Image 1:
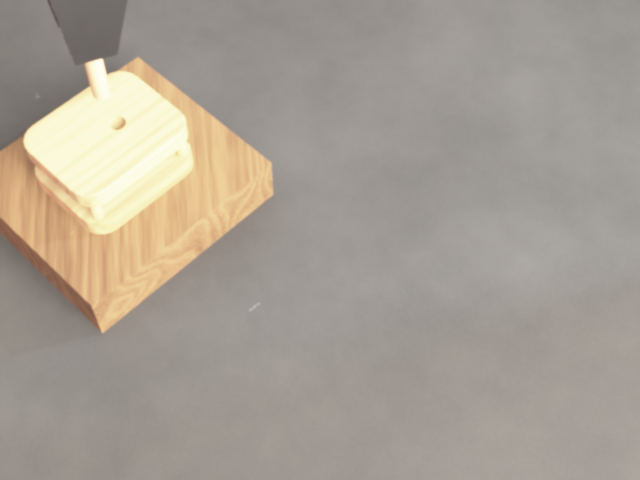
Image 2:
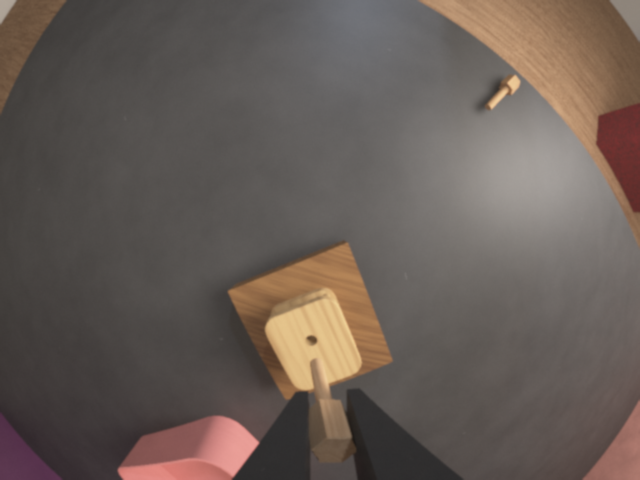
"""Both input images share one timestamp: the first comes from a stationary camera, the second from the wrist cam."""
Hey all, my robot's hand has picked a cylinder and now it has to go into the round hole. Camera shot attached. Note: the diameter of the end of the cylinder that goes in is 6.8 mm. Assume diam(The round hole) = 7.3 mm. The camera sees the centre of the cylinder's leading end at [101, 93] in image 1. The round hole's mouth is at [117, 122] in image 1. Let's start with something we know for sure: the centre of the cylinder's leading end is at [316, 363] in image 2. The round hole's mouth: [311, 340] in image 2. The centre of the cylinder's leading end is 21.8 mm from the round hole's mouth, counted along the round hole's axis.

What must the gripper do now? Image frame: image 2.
Tilt the cylinder's back end 4.6° left, pivoting on its tip. Shift the cylinder 2.5 mm left and 3.1 mm to the near side. Then guide it straight in.
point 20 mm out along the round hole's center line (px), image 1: [108, 89]
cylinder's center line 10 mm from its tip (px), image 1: [97, 76]
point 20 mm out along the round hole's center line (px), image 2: [311, 356]
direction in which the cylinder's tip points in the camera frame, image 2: [-0.11, -0.07, 0.99]
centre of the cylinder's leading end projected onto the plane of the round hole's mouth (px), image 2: [315, 345]
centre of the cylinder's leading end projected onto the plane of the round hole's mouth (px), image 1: [111, 129]
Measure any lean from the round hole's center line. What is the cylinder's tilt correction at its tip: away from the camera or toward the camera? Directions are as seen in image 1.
The tip needs 4.6° toward the camera.
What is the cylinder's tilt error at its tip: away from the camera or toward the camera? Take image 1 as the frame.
The tip is off by 4.6° away from the camera.
